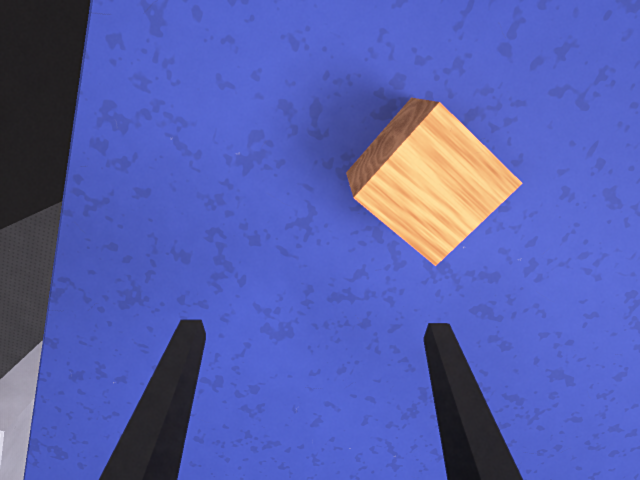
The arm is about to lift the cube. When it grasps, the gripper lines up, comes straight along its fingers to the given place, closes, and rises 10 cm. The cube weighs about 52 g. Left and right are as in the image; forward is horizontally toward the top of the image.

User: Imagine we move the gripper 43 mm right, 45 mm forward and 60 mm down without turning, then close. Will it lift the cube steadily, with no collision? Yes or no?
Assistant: Yes
